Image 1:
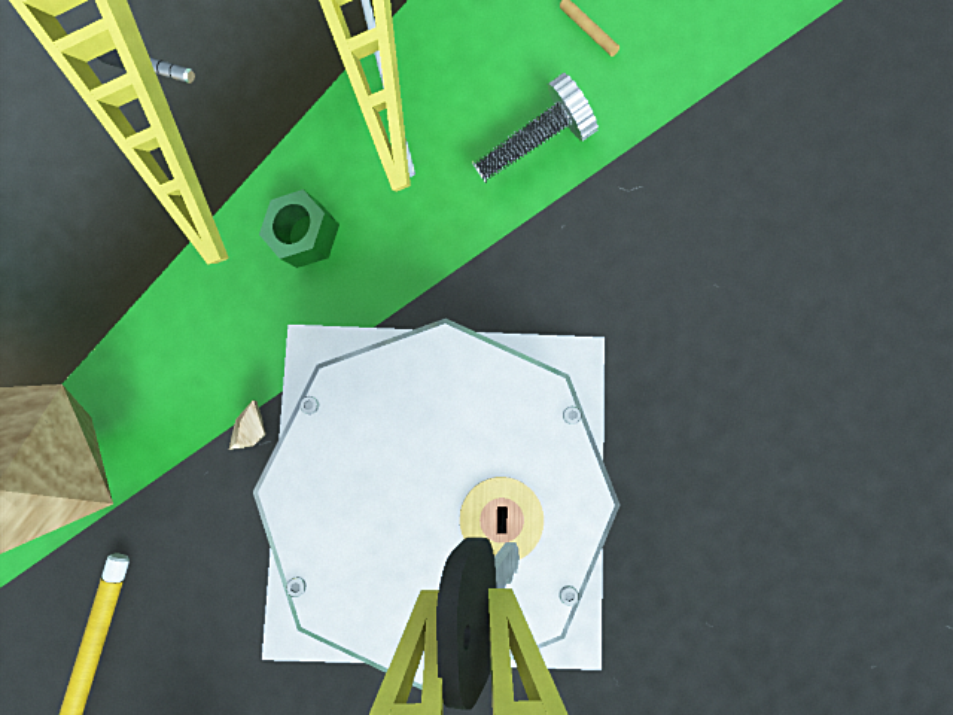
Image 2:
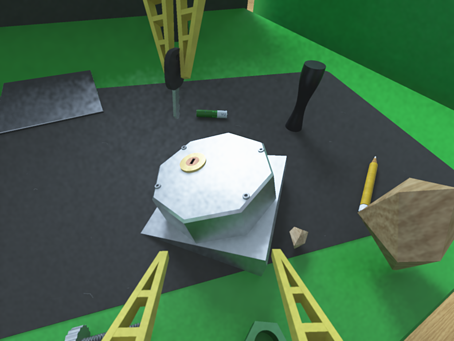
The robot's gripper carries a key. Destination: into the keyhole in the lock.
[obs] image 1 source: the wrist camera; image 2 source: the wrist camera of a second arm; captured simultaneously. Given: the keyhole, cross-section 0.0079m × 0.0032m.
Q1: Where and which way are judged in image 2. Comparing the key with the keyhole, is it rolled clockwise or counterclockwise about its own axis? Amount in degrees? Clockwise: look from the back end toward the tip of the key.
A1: counterclockwise, 3°
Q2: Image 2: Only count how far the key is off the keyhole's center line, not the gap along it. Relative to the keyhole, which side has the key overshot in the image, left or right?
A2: Right
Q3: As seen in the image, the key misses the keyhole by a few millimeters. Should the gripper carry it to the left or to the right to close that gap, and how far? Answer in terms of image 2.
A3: To the left, 2 mm
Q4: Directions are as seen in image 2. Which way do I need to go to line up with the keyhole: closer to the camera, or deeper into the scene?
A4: Closer to the camera.
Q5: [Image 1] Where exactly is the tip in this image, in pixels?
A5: (514, 554)
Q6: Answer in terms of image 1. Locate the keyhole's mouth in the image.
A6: (501, 520)
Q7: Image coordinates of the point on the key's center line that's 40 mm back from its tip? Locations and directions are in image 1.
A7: (464, 625)
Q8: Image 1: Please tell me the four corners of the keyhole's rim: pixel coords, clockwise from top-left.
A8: (497, 506), (507, 506), (506, 534), (496, 533)
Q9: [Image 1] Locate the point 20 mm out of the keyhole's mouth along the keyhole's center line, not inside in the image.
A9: (507, 528)
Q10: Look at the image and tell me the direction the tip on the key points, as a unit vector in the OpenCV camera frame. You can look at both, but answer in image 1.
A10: [0.26, -0.01, 0.96]
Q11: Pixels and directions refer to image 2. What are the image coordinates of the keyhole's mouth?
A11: (192, 161)
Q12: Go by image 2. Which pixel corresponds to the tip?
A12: (176, 118)
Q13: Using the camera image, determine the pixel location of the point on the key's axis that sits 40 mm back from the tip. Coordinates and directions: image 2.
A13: (175, 64)
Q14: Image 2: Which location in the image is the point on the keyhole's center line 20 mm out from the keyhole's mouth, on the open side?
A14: (185, 143)
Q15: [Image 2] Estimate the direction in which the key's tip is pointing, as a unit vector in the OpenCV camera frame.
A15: [-0.10, 0.76, 0.64]
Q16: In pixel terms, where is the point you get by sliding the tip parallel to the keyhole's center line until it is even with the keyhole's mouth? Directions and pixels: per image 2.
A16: (193, 159)
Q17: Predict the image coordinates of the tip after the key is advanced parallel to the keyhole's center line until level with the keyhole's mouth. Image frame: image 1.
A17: (501, 530)
